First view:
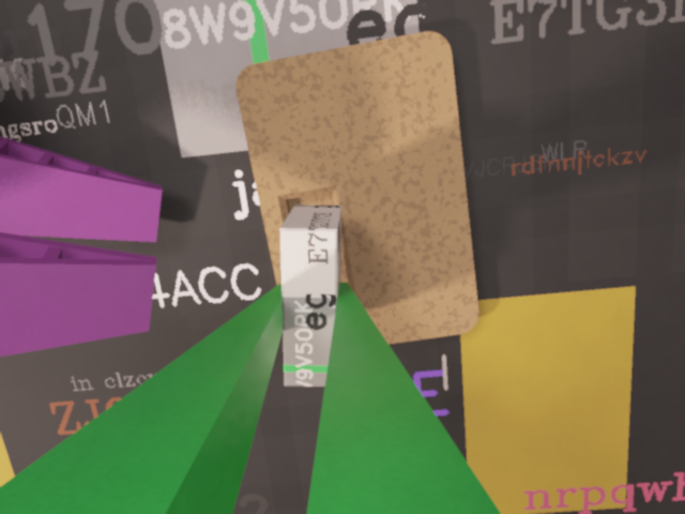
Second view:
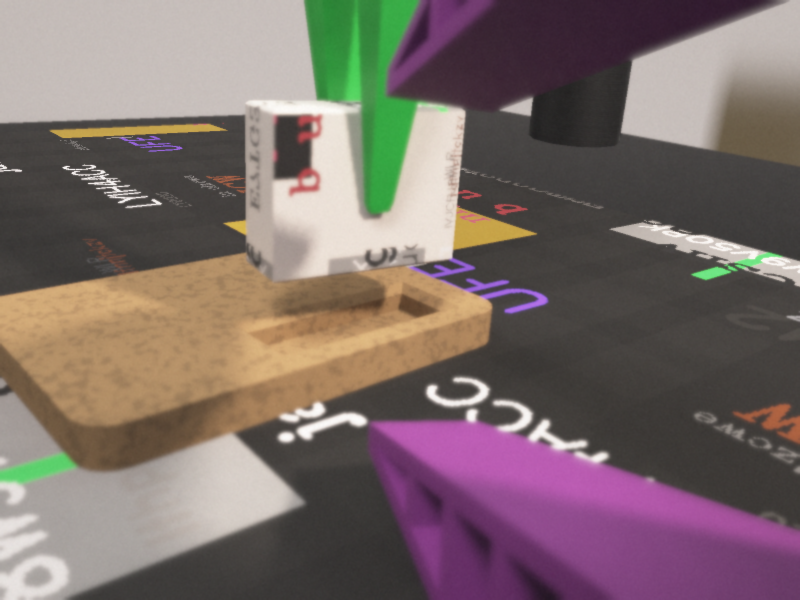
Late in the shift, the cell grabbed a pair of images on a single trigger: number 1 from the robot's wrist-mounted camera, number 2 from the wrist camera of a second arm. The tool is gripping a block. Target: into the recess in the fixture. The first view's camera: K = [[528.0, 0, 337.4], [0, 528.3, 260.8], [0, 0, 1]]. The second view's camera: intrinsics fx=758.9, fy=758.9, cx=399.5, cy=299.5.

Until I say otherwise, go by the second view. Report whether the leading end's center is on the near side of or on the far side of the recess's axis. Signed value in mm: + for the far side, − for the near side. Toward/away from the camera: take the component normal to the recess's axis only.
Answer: 0.2
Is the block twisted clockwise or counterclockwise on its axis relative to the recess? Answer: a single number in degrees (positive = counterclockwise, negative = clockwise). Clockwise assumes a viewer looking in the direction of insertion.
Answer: -10
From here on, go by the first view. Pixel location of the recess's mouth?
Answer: [320, 261]
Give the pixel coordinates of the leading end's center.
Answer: [318, 272]
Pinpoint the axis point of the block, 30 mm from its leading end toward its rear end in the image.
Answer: [310, 308]
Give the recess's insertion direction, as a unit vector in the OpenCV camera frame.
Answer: [0.04, -0.28, 0.96]
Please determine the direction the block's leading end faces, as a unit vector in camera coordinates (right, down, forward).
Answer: [0.04, -0.28, 0.96]
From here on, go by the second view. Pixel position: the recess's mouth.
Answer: [351, 314]
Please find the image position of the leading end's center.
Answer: [352, 261]
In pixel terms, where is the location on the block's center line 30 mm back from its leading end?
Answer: [358, 117]
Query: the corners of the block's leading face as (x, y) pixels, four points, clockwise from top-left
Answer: [249, 263], [416, 244], [448, 260], [274, 283]
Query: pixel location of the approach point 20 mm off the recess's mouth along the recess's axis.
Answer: [355, 224]
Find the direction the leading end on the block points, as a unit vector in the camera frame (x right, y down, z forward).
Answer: [-0.06, 0.93, 0.35]
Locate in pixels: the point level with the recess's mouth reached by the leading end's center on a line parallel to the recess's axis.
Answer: [350, 313]
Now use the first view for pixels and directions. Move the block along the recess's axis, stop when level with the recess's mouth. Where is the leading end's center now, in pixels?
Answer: [321, 261]
